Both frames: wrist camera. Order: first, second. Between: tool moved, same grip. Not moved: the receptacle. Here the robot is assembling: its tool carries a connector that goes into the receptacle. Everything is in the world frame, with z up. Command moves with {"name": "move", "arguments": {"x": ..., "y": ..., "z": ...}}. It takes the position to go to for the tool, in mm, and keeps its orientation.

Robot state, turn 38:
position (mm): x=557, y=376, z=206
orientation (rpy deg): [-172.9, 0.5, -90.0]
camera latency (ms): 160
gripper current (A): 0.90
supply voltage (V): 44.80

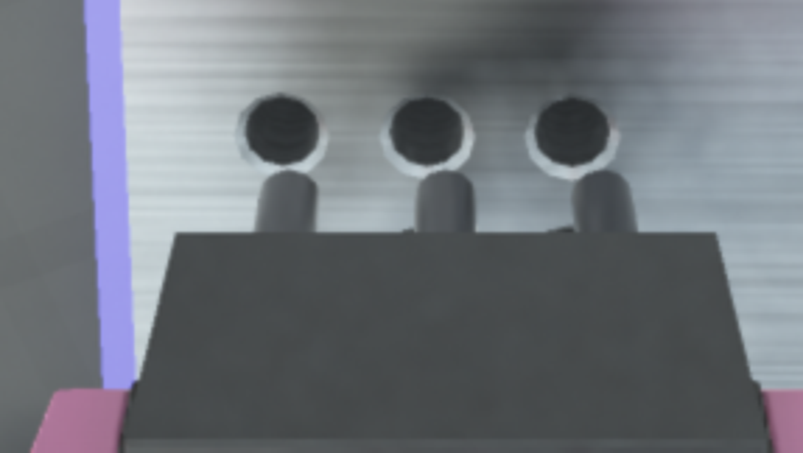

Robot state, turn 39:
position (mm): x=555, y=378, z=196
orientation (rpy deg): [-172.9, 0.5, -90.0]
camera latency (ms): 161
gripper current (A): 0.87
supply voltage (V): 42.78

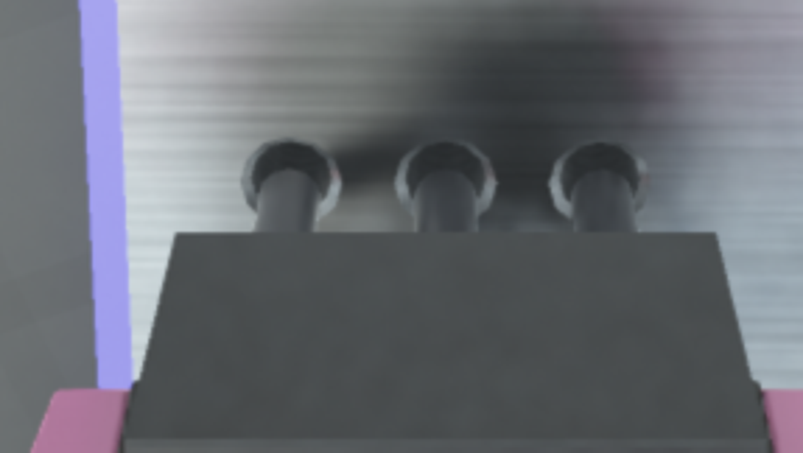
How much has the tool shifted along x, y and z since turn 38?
x=-2, y=2, z=-10
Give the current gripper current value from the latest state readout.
0.87 A
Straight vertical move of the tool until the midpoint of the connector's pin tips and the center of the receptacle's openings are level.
{"name": "move", "arguments": {"x": 555, "y": 378, "z": 195}}
